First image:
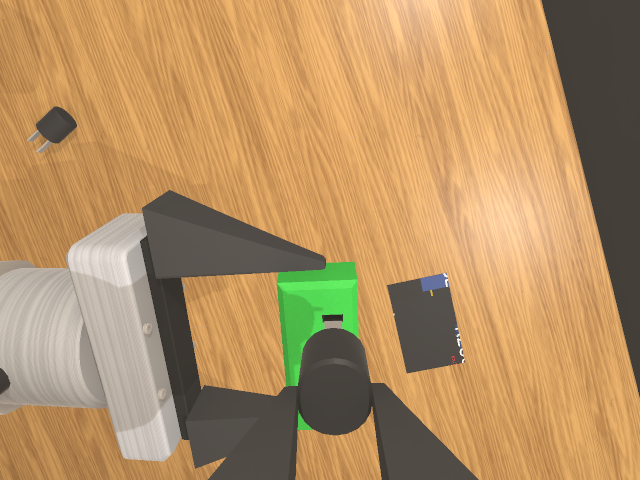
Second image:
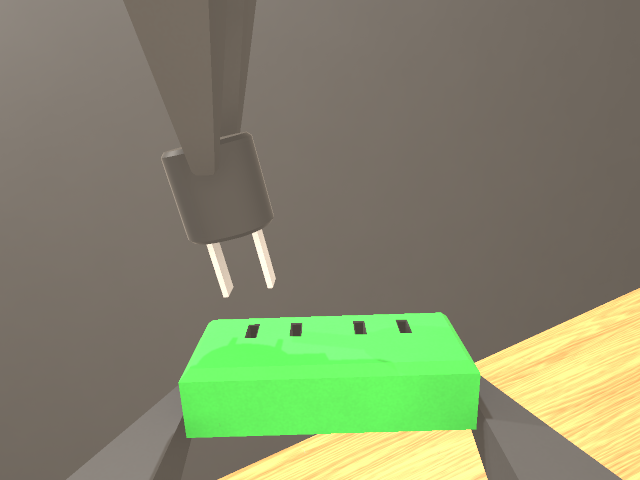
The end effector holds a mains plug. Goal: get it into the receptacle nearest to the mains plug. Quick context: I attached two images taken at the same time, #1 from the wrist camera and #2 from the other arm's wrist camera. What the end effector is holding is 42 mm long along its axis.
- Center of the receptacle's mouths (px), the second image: [274, 330]
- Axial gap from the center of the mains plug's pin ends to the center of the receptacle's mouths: 1.32 cm
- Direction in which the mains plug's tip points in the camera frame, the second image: [0.23, 0.93, 0.29]
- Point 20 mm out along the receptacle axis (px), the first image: [334, 363]
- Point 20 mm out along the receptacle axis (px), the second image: [269, 265]
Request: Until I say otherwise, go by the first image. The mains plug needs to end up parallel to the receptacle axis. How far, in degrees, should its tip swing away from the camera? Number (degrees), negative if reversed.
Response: -11.2
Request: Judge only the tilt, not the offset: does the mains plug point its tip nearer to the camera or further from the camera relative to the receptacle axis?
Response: Further
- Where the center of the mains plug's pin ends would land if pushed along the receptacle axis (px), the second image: [254, 331]
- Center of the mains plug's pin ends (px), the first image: [333, 338]
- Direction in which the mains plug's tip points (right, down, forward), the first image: [0.02, -0.19, 0.98]
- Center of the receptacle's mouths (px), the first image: [333, 332]
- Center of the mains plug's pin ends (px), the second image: [250, 288]
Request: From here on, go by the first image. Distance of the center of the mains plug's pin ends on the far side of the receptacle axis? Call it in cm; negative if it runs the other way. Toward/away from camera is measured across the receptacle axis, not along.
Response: -0.59
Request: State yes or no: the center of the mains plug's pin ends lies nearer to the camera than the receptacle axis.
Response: Yes
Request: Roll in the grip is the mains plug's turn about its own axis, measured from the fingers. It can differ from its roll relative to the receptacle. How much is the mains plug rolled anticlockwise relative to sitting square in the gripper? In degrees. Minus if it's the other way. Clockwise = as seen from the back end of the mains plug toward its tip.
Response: -1.7
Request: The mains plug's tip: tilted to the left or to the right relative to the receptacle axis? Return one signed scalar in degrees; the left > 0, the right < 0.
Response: -0.5
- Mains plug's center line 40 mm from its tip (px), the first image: [334, 396]
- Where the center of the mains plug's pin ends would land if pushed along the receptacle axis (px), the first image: [332, 319]
